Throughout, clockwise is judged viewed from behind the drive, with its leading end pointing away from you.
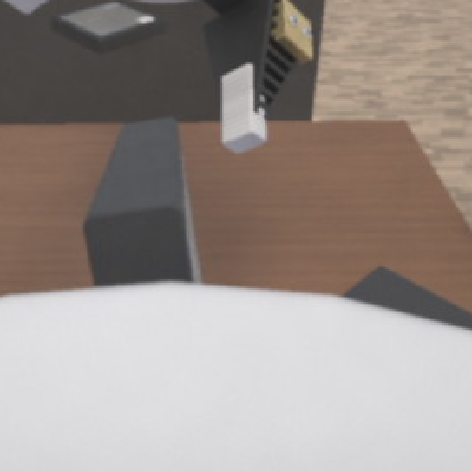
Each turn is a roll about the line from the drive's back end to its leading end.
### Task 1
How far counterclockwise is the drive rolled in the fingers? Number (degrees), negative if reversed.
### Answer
9
